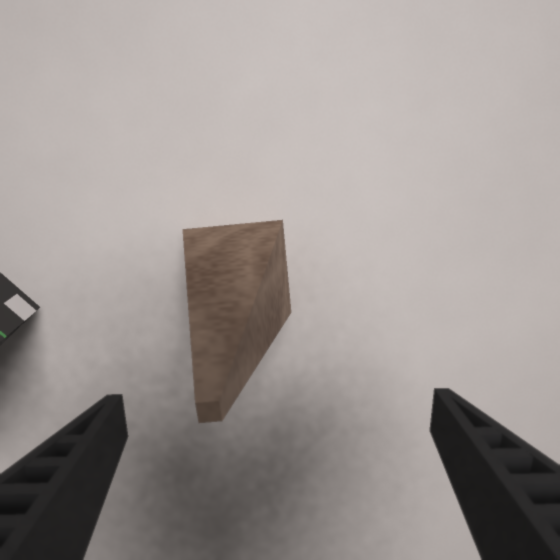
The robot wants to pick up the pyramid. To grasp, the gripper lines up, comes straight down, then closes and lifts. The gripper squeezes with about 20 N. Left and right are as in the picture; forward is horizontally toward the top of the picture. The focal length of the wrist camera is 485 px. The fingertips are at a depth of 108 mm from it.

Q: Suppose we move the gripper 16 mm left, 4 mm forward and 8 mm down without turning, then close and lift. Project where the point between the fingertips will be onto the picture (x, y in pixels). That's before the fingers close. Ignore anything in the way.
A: (208, 377)

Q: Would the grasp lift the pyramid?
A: Yes

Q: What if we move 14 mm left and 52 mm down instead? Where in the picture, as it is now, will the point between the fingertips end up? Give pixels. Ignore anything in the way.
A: (233, 318)

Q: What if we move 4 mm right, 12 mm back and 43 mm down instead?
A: (288, 363)

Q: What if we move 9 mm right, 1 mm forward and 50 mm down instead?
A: (306, 318)

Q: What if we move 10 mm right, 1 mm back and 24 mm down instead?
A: (313, 365)
